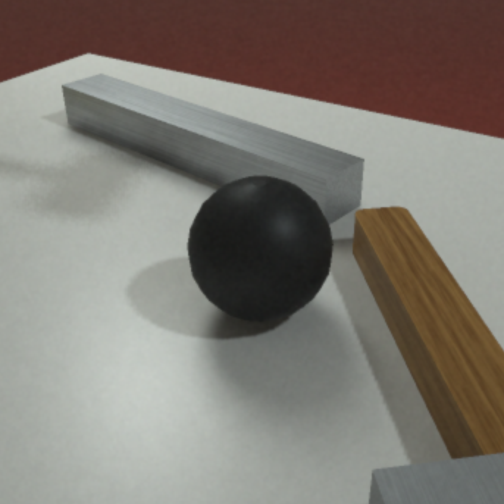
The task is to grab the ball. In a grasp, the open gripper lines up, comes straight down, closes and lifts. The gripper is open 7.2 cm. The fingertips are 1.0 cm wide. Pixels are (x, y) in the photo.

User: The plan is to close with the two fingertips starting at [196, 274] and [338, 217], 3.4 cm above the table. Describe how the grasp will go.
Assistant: It's held firmly, and lifts cleanly.
